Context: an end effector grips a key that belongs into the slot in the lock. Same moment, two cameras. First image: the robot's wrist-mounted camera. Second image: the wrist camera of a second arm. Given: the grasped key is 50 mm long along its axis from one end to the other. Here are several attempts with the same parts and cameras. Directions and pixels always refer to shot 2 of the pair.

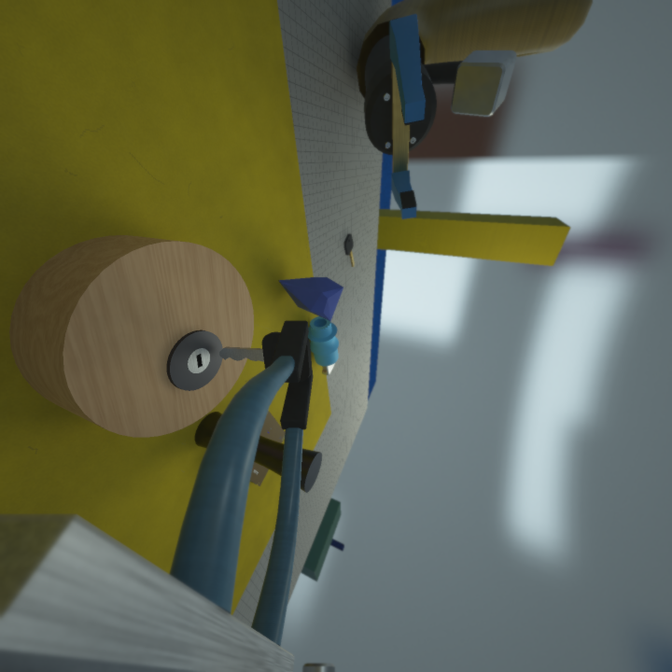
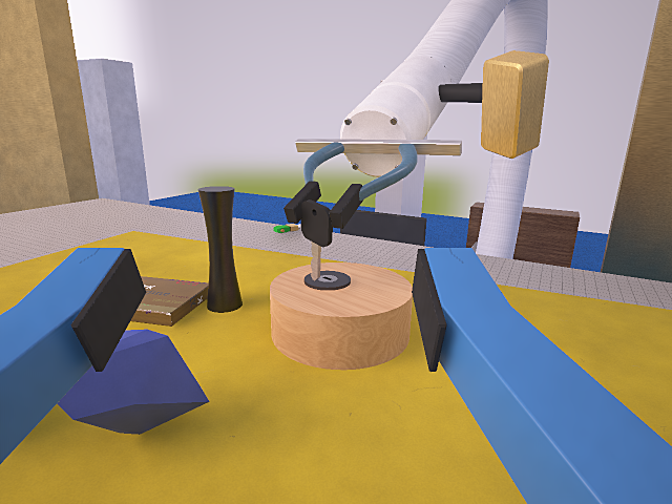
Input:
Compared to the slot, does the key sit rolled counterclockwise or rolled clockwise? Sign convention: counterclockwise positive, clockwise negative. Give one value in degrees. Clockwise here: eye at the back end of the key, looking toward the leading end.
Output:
-4
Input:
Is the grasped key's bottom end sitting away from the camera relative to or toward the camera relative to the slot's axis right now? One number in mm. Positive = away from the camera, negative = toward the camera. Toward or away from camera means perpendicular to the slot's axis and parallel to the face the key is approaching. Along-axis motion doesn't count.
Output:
-8
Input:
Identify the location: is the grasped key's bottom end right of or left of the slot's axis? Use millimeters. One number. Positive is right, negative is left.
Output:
-8
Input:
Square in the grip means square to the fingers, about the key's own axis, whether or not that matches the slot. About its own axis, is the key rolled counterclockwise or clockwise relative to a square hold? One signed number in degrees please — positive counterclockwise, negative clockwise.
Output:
-20
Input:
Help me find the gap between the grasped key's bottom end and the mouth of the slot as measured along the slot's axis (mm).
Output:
2 mm

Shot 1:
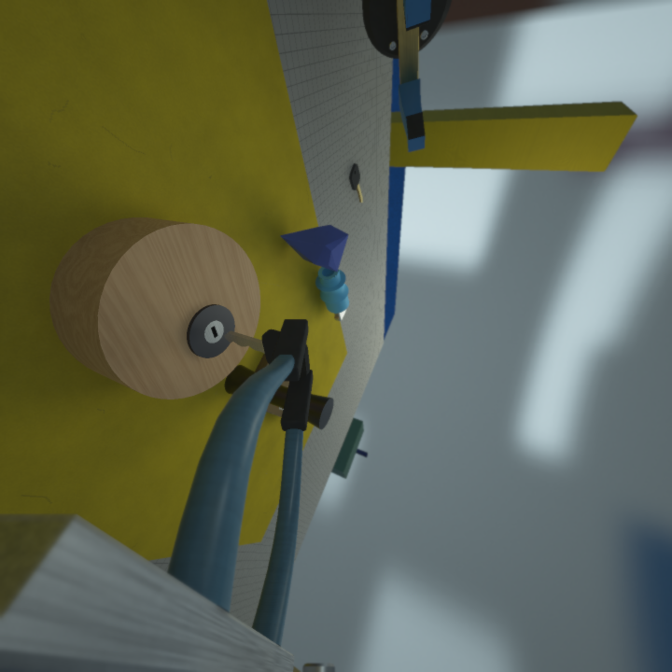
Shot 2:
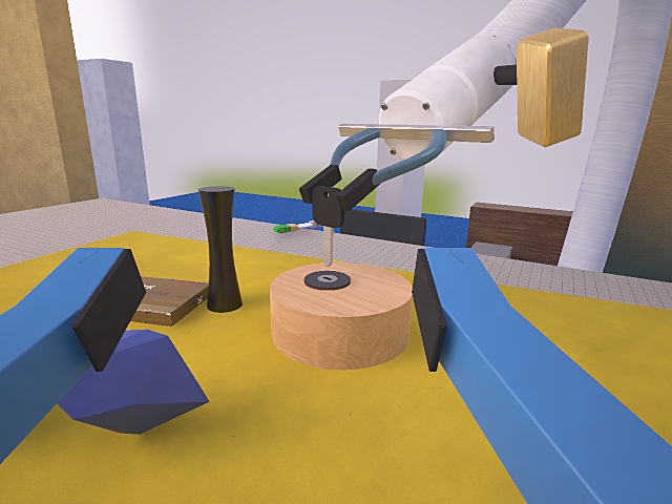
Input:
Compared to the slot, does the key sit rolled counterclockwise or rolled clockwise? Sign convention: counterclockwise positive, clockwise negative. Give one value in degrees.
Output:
0
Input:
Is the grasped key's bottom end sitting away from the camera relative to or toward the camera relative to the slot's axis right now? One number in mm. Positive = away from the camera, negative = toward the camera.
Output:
0
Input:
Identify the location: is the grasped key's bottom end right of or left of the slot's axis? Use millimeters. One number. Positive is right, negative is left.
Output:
0
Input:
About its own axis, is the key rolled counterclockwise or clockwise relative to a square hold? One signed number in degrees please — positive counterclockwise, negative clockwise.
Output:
0
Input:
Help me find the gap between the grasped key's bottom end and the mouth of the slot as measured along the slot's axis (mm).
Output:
8 mm

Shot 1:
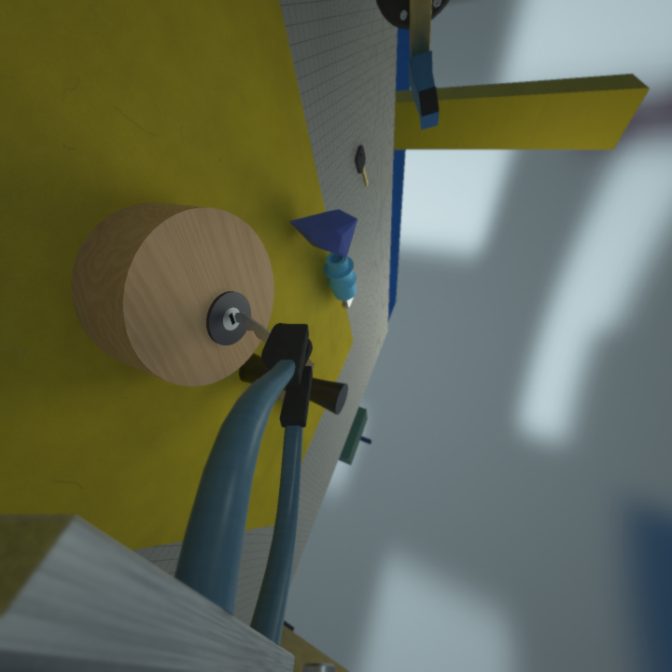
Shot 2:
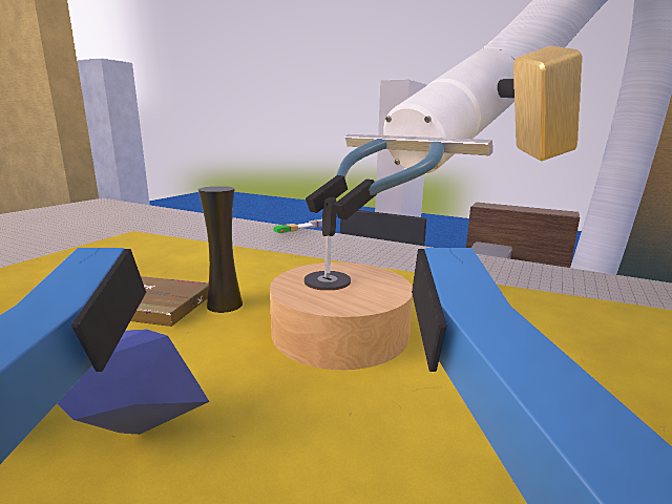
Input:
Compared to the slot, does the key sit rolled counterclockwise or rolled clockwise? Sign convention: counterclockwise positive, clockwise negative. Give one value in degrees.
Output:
-34
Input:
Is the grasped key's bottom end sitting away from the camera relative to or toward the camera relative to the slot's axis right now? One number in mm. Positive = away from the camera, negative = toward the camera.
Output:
-3
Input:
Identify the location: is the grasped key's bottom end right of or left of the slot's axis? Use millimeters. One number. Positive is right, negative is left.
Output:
0
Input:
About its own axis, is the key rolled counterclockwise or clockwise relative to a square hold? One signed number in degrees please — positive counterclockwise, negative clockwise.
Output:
-33
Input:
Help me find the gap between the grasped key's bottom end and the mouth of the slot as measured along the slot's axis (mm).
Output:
2 mm

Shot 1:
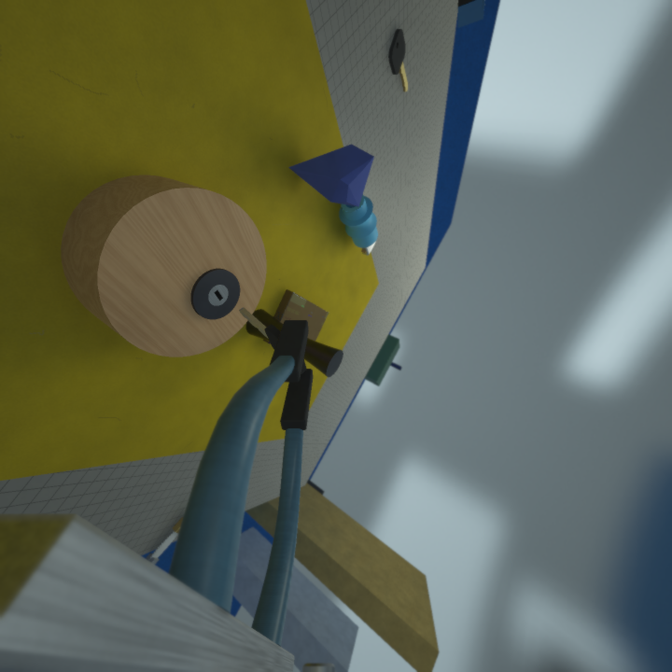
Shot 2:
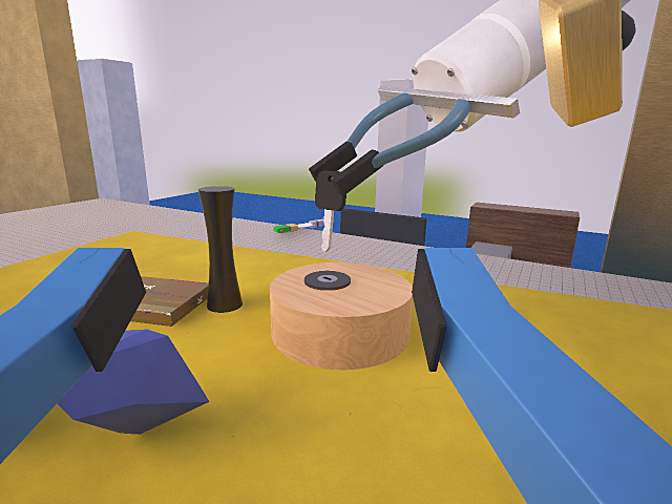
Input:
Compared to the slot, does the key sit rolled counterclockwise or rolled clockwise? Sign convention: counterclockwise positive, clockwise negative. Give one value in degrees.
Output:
-2
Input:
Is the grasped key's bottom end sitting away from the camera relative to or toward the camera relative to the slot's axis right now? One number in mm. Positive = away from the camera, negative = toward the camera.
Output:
2
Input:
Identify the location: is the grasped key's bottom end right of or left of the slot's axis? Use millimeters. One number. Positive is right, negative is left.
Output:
-1
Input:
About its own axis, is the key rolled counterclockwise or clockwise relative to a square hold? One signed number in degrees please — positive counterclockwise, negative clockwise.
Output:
15
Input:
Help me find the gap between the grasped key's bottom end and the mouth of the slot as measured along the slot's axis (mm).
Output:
17 mm

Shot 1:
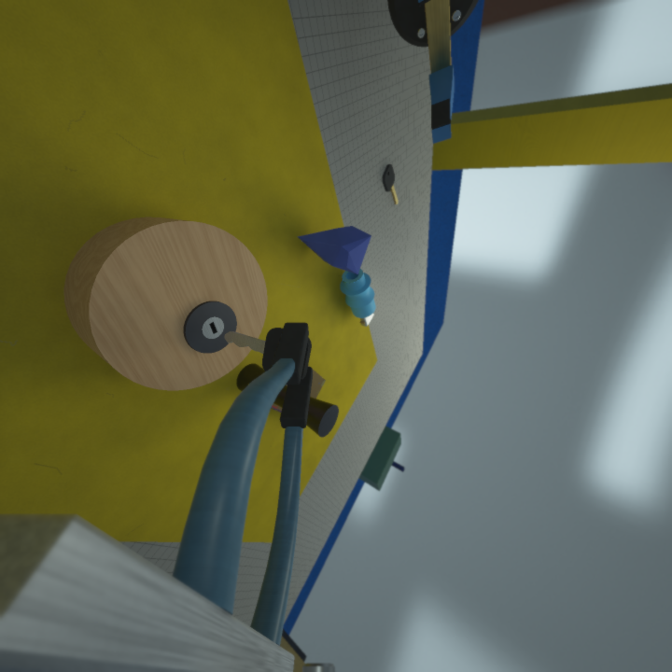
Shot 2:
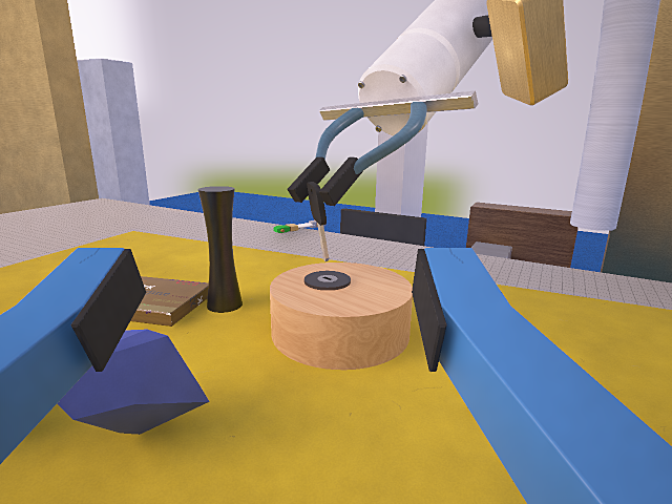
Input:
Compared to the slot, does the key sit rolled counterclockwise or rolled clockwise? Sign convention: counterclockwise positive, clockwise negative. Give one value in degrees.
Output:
-30
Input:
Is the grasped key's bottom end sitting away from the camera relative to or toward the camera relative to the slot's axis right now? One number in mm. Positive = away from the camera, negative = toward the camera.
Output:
1
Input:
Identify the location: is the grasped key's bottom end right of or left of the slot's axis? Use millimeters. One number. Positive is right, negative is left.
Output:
-1
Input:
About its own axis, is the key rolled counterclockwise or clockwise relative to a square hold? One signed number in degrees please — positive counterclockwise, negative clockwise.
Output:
-30
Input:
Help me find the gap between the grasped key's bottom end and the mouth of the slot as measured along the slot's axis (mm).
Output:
12 mm

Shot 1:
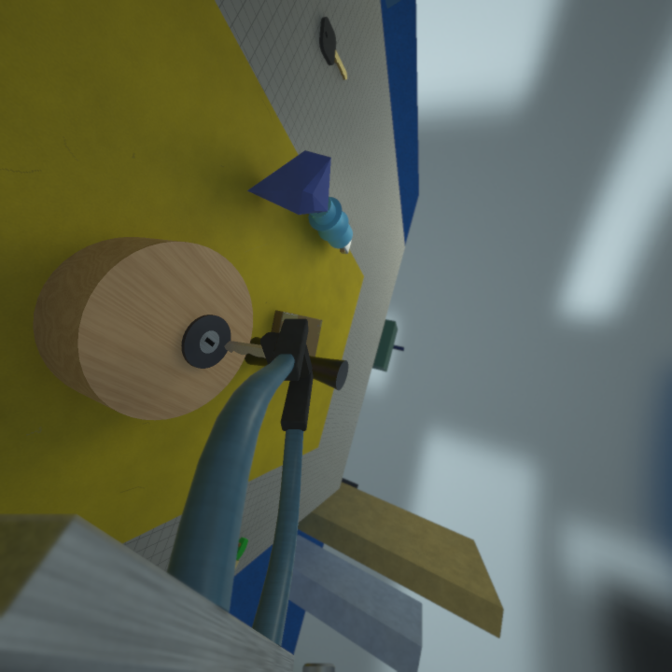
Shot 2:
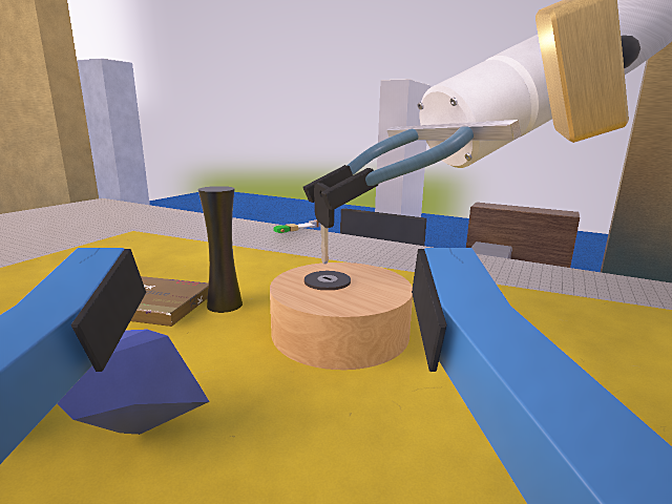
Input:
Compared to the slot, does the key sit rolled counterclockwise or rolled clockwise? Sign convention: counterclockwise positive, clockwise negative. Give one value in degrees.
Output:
-25
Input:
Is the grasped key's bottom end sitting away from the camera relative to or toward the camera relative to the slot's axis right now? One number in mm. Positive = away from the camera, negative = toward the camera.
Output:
1
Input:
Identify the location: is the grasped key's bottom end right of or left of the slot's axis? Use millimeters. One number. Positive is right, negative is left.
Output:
-2
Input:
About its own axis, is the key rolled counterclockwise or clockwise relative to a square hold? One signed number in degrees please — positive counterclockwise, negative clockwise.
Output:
0
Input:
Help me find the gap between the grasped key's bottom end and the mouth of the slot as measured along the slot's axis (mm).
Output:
10 mm
